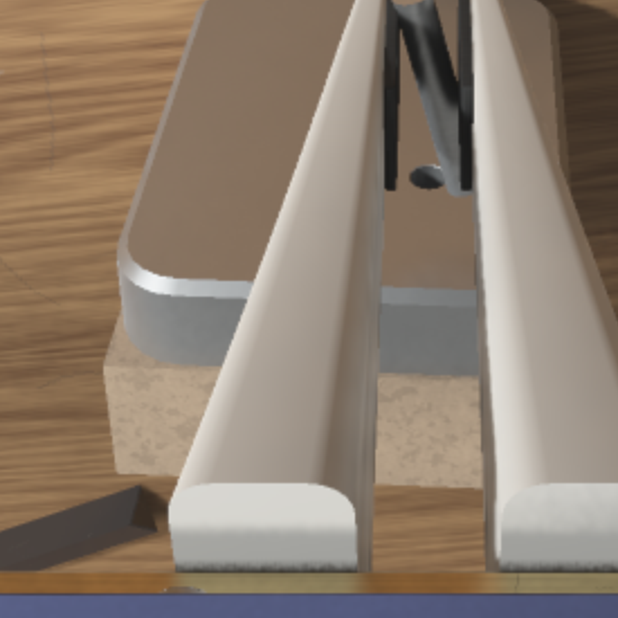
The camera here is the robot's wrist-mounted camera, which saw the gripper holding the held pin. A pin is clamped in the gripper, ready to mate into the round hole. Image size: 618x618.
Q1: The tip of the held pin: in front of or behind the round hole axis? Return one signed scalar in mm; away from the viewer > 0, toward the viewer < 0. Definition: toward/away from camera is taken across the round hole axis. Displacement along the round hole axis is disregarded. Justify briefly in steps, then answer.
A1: Tip at (465, 184), round hole at (428, 176)
Gap along the axis ≈ 9.8 mm
Pushed straight in, it lands at (463, 240)
Its miss has a component of 62.7 px toward the viewer
Scale that way ≈ 4.41 px/mm
Offset = 62.7 / 4.41 = 14.2 mm
Answer: -14.2
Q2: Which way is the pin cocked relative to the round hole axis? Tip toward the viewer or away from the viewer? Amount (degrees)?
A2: 1° away
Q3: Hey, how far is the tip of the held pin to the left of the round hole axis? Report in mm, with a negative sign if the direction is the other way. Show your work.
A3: Tip at (465, 184), round hole at (428, 176)
Gap along the axis ≈ 9.8 mm
Pushed straight in, it lands at (463, 240)
Its miss has a component of 36.3 px to the right
Scale that way ≈ 7.0 px/mm
Offset = 36.3 / 7.0 = 5.2 mm
Answer: -5.2
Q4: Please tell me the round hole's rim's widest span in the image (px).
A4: 38
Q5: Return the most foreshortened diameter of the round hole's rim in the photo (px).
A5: 23
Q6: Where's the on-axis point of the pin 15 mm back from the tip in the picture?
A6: (440, 95)
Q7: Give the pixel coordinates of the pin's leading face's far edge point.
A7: (465, 172)
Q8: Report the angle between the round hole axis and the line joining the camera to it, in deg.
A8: 53
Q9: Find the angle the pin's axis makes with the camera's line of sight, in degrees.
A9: 52
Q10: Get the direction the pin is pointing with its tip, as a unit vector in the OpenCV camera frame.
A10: [0.23, 0.83, 0.50]
